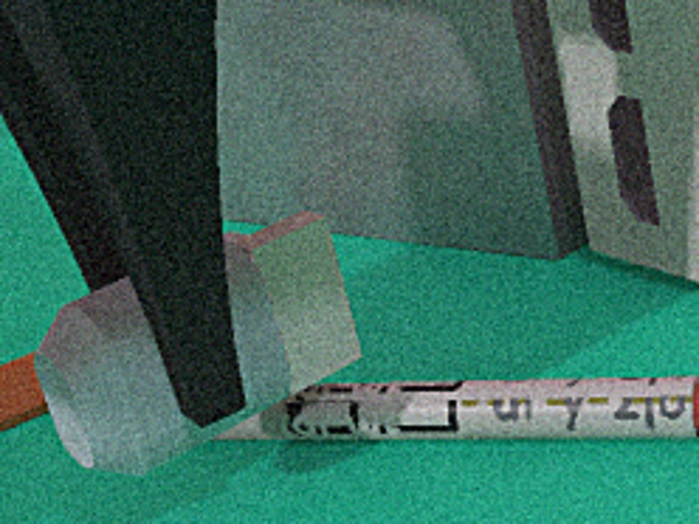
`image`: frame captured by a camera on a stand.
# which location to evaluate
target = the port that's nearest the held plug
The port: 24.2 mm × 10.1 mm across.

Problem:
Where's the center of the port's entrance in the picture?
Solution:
(631, 160)

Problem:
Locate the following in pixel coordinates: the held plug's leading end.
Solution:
(327, 281)

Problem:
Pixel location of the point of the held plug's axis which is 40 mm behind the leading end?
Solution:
(95, 396)

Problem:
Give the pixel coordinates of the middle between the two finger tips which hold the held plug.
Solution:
(183, 392)

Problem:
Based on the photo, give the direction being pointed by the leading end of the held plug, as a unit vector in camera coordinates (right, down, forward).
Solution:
[0.69, -0.40, 0.60]

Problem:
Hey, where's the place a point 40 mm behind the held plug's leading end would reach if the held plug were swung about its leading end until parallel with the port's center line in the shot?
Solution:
(81, 386)

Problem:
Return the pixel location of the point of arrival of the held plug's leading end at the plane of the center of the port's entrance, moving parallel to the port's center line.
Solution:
(630, 153)

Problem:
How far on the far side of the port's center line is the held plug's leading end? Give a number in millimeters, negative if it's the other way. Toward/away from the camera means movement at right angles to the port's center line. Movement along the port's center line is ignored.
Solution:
-0.5

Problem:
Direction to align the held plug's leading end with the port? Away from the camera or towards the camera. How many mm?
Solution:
away, 0.5 mm

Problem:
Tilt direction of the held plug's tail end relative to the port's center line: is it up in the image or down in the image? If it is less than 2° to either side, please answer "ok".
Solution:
down

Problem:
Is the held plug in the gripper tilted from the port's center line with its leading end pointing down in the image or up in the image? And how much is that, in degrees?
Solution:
up, 3°

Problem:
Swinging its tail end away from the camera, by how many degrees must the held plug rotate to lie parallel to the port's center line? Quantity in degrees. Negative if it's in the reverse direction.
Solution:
6
